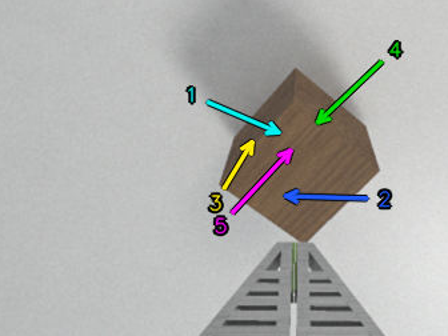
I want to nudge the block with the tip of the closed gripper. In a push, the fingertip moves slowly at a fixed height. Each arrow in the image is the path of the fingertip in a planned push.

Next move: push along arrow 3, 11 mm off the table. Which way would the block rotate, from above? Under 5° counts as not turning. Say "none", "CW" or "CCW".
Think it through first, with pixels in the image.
The push goes from (224, 188) to (252, 142).
In the image, it goes mostly up.
The center of mass is at (299, 152). Projected to the push's height, it's at (299, 138).
The push's line passes left of the center of mass.
Pushing up, left of the center of mass, turns it clockwise.
Answer: CW
